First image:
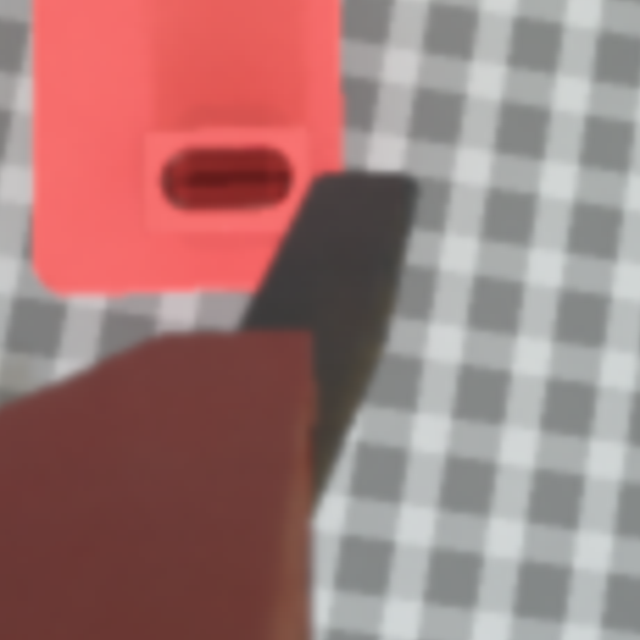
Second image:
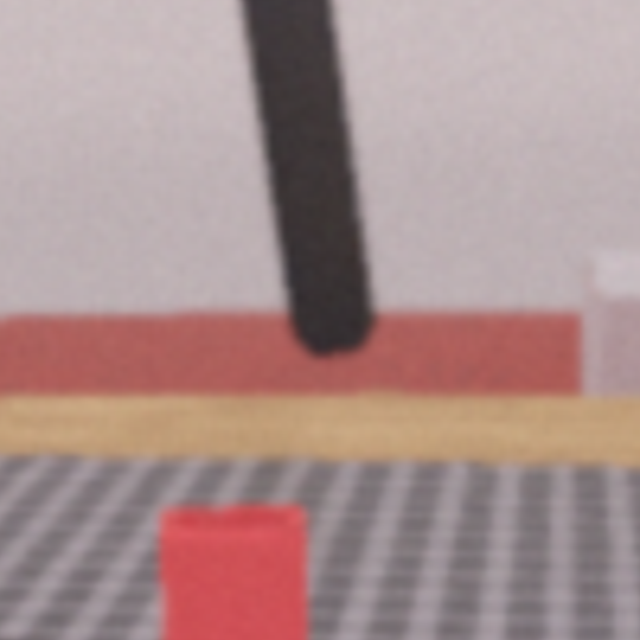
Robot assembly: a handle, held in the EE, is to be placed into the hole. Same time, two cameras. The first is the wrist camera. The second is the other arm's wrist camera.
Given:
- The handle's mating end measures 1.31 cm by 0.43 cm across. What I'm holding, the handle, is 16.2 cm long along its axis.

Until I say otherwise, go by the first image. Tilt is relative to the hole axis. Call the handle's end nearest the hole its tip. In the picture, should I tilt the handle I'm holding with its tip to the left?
Yes
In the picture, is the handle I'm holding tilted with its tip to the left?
No
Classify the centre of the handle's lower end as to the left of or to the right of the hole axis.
right
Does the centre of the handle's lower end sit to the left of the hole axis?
no
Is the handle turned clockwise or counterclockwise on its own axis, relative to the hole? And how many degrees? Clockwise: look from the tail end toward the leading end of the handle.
clockwise, 1.0°
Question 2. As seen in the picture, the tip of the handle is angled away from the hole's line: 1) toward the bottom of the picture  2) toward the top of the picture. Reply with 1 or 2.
2
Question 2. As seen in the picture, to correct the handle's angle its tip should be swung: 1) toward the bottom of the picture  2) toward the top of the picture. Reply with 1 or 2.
1
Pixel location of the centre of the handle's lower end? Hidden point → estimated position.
(366, 182)
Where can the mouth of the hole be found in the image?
(227, 178)
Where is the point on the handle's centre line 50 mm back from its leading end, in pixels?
(323, 302)
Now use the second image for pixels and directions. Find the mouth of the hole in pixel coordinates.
(231, 518)
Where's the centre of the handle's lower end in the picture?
(337, 352)
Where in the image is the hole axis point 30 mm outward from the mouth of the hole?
(225, 328)
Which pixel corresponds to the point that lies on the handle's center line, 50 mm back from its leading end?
(291, 34)
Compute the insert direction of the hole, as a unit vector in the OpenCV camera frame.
[0.01, 0.93, 0.36]
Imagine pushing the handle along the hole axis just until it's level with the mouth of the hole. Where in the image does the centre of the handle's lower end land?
(339, 516)
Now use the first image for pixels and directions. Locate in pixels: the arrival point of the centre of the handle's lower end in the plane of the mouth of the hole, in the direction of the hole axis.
(355, 180)
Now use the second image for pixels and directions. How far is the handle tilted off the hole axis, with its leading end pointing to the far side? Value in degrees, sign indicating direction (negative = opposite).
12.0
